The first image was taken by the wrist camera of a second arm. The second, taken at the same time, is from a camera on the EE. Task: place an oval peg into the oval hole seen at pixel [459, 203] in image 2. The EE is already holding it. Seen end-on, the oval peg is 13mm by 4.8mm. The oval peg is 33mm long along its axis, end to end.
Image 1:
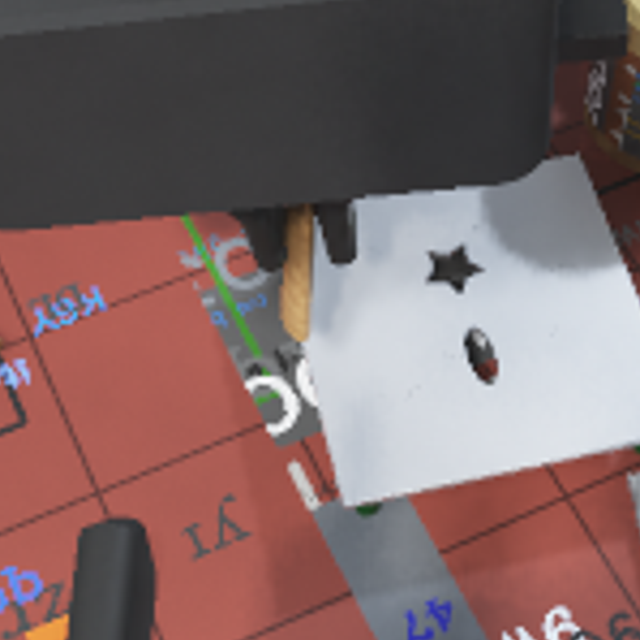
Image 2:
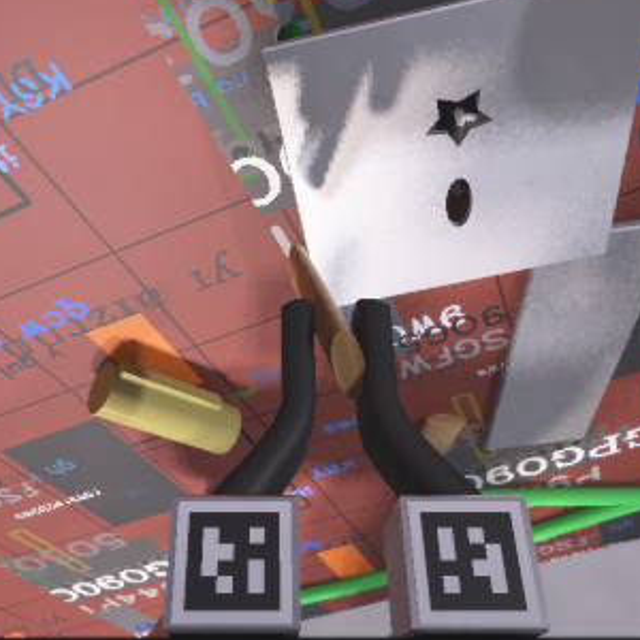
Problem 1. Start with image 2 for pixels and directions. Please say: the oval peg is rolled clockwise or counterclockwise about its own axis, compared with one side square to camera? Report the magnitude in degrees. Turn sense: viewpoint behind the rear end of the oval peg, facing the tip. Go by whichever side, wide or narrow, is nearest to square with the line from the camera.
clockwise, 12°
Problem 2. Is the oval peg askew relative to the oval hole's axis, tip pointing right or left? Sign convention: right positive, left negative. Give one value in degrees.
-11
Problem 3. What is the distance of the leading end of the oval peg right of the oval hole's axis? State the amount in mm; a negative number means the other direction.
-33.5
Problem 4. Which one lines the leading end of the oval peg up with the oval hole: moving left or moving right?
right
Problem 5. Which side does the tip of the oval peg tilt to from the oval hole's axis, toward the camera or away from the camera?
away
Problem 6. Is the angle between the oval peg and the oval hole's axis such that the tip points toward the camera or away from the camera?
away
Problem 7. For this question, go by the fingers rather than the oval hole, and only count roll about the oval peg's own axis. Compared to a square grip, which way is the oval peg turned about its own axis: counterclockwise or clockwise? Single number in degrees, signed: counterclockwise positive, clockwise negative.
14
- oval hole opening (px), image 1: (481, 355)
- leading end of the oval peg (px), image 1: (296, 321)
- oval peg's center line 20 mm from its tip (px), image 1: (300, 224)
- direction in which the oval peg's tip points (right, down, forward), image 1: [-0.06, 0.75, 0.65]
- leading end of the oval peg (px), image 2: (302, 274)
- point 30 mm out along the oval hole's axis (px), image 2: (504, 311)
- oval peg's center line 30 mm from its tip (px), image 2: (344, 356)
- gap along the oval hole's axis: 15.8 mm
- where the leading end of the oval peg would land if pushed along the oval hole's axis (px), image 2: (293, 219)
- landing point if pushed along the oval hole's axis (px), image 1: (301, 369)
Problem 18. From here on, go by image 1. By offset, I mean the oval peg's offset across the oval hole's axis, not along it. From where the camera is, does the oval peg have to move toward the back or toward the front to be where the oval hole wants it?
back
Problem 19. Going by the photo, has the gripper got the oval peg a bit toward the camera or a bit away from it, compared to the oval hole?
A bit toward the camera, 3.2 mm.
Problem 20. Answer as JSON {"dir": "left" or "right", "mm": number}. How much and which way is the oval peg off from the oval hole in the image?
{"dir": "left", "mm": 34.6}
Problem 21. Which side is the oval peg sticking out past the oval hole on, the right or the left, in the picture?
left
